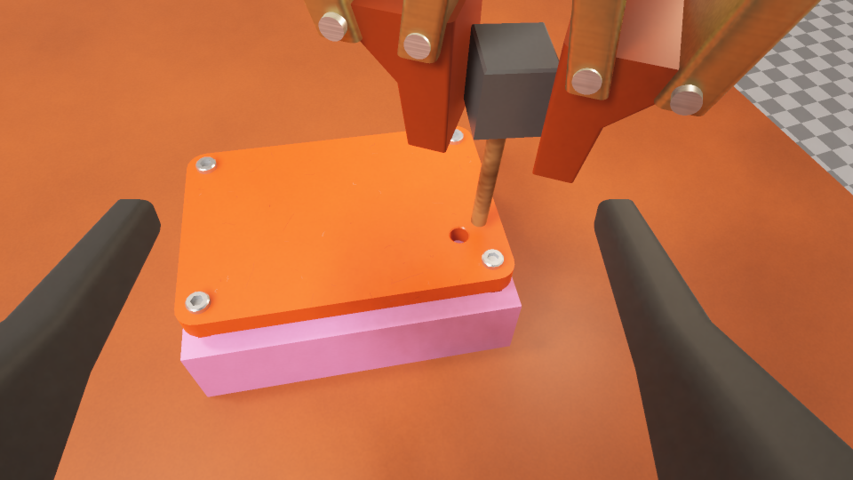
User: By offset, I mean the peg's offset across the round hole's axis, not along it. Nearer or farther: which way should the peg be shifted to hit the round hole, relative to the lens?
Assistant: Nearer
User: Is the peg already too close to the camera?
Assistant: No
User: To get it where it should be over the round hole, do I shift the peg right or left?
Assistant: left
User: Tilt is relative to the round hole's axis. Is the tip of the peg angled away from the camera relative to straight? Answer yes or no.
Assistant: yes
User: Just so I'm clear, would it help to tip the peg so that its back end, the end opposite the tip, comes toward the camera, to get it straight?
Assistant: No
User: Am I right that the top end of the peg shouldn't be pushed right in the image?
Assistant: Yes
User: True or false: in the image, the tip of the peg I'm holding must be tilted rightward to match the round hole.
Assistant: True
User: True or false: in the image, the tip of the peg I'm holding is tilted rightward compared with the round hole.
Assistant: False
